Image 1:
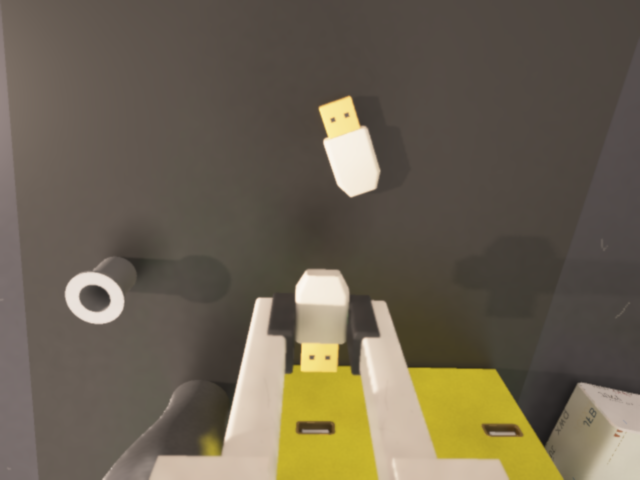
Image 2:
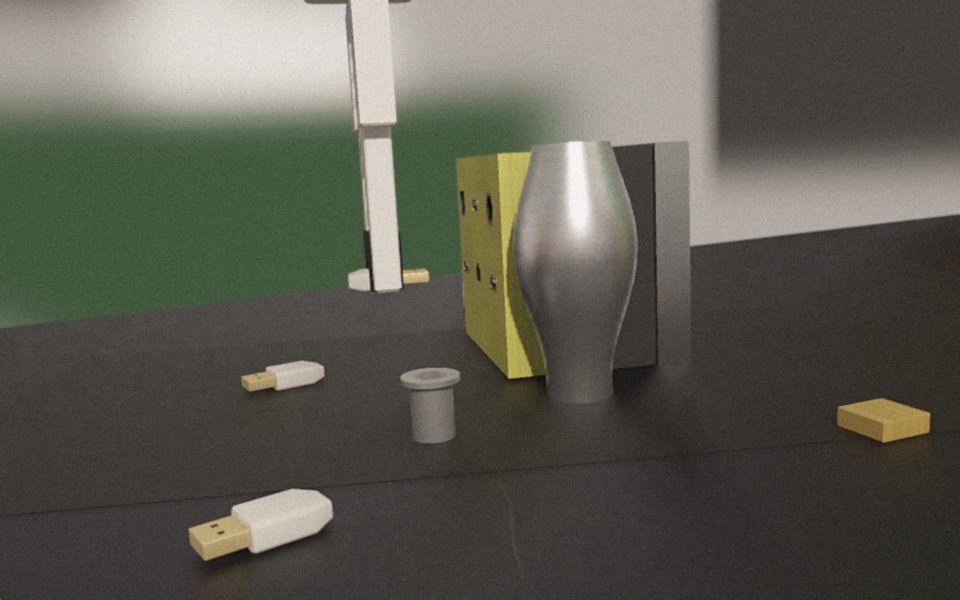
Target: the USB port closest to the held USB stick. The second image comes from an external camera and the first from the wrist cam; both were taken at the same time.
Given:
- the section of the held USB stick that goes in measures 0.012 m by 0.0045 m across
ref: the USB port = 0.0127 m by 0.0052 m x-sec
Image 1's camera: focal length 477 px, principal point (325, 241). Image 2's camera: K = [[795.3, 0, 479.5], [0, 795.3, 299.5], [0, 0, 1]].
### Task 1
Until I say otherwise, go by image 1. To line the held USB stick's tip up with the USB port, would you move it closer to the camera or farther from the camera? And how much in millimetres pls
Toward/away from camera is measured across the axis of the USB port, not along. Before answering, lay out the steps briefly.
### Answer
Image 1: leading end at (319, 368), USB port at (315, 427)
Image 2: leading end at (427, 275), USB port at (493, 283)
Let g be the gap along the axis, d the offset away from image 1's camera, and s the offset to the right in image 1
s ≈ 0.3 mm
In image 1 it looks 18.9 mm out along the axis: 0.75 g + 0.66 d = 18.9
In image 2 it looks -6.2 mm across the axis (down is positive): 0.98 d - 0.2 s = -6.2
Solving: g = 30.7 mm, d = -6.3 mm
So: 6.3 mm farther
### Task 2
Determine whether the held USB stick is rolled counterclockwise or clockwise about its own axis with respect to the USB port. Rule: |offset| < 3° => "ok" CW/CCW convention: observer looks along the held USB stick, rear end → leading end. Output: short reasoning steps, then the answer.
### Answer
Across its leading end, its midline runs from (301, 367) to (336, 368)
Matched to the USB port, that would run from (301, 367) to (336, 368)
So it's rolled about 0°
So: ok
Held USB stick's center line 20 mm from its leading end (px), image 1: (321, 315)
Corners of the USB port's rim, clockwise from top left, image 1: (298, 422), (332, 423), (332, 432), (298, 432)
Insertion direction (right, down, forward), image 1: [-0.05, 0.94, 0.34]
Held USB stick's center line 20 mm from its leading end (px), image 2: (383, 278)
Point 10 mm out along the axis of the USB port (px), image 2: (472, 285)
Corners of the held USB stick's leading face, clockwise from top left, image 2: (425, 268), (428, 272), (429, 281), (425, 278)
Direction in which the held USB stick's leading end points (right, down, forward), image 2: [0.98, -0.08, 0.19]
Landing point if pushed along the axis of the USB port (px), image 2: (492, 270)
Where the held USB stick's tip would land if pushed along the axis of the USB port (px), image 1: (315, 440)
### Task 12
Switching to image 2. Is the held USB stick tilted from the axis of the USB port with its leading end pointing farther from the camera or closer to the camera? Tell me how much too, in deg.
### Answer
0°
